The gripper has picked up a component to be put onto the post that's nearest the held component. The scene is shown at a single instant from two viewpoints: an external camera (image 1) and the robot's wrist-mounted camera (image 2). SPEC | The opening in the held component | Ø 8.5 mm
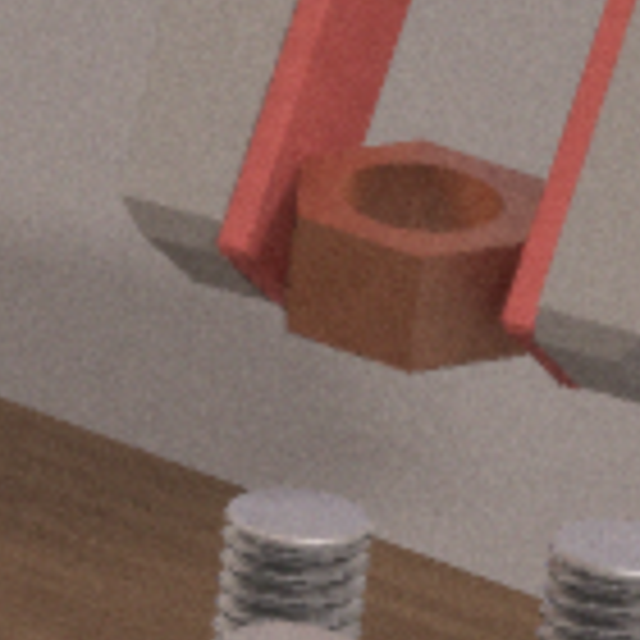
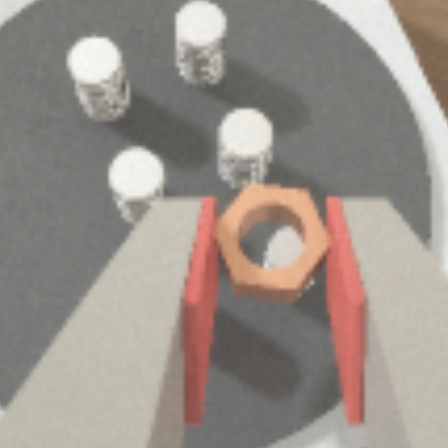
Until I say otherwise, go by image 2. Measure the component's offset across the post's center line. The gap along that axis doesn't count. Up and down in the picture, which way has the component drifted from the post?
Down
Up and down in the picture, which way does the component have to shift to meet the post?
Up
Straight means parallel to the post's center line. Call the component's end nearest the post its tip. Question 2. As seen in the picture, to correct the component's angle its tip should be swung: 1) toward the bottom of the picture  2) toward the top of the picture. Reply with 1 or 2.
2
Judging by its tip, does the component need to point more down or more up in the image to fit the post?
up
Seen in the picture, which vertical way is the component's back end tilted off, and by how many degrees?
Up, 5°
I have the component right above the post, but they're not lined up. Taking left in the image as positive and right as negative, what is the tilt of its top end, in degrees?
2°
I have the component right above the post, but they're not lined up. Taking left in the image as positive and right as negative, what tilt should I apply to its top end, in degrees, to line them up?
-2°
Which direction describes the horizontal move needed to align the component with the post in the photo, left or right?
Right
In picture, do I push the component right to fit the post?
Yes
